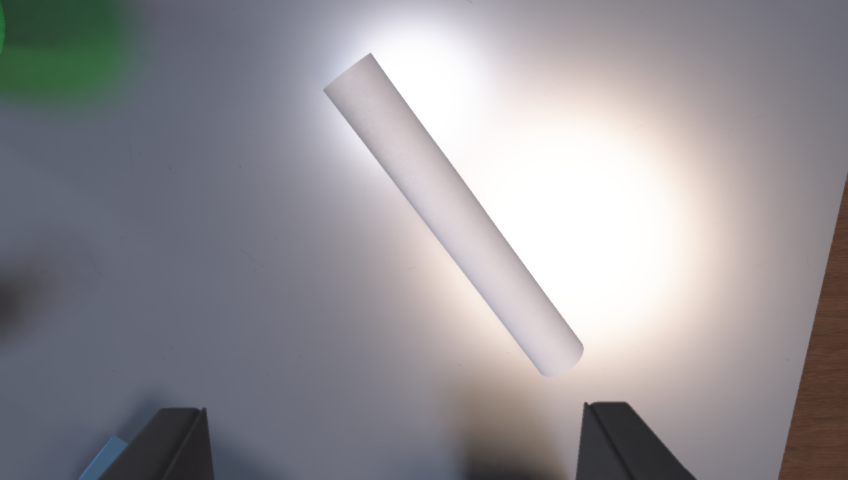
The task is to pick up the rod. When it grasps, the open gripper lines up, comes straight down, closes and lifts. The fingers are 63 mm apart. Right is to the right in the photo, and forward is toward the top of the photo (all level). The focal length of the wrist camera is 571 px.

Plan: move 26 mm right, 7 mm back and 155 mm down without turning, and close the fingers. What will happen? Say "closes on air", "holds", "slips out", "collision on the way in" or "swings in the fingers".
slips out

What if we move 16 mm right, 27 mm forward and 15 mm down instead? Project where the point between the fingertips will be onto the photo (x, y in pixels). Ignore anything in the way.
(484, 264)

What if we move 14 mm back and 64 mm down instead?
(398, 344)

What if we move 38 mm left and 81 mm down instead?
(273, 278)

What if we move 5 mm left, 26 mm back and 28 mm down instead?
(376, 463)

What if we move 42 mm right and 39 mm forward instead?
(665, 224)

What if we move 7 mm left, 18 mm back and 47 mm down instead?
(371, 387)

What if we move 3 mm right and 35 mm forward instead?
(411, 253)
